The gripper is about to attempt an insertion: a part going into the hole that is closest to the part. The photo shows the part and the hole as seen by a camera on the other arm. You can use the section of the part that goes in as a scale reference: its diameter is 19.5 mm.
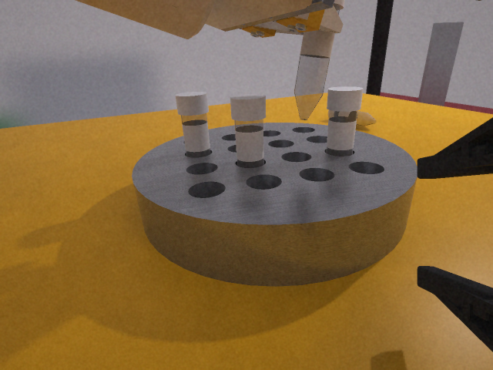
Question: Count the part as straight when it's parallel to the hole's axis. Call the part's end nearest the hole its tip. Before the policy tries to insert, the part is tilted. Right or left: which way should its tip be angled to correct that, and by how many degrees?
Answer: Right, 8 degrees
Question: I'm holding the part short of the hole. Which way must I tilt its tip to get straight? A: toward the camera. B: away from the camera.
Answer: B
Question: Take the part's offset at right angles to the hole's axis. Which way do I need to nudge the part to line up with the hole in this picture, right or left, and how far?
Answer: Left, 4.3 mm
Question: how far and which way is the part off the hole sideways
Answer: 4.3 mm right
